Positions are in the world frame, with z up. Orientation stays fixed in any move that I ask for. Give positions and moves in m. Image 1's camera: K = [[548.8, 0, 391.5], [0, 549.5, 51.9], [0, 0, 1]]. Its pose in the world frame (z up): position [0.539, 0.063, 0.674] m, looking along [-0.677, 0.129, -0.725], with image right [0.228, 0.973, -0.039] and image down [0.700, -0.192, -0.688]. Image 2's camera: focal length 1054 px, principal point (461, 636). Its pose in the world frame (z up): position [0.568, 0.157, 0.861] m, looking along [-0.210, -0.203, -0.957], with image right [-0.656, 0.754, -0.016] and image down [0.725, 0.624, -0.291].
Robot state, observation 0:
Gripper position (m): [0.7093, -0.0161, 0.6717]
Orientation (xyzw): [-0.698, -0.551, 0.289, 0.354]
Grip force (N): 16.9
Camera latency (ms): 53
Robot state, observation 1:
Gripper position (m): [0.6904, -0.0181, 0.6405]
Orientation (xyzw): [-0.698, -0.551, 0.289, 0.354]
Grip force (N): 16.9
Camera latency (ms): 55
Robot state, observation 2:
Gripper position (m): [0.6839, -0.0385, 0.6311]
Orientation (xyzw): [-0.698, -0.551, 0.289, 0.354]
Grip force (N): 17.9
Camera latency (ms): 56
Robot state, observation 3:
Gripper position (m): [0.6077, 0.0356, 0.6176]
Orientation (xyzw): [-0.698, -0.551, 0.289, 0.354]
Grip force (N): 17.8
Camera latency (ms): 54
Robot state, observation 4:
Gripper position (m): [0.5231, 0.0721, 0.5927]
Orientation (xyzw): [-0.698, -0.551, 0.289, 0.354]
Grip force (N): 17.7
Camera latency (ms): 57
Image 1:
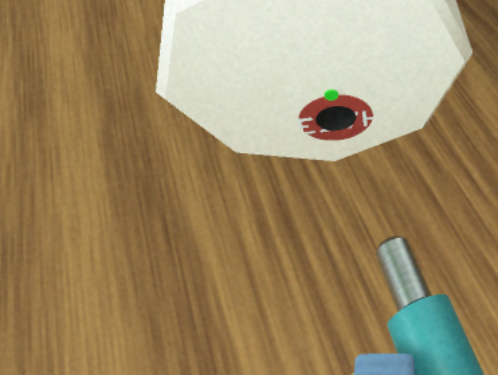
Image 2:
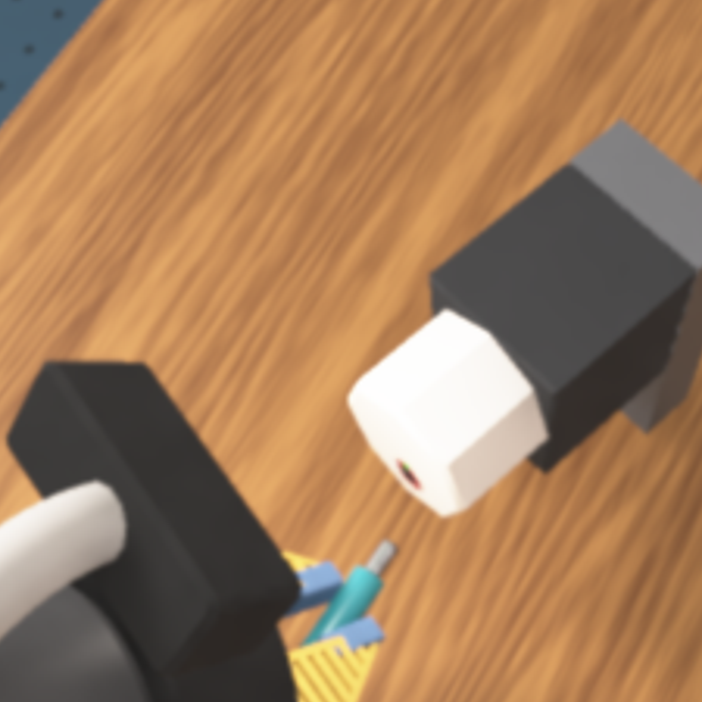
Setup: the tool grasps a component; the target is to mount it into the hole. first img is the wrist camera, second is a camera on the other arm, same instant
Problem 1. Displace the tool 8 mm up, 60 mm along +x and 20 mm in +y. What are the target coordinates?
[0.5831, 0.0921, 0.6007]
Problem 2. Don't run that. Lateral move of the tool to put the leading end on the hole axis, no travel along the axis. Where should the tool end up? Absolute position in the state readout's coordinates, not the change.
[0.5225, 0.0663, 0.6089]
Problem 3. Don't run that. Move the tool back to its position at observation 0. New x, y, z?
[0.7093, -0.0161, 0.6717]
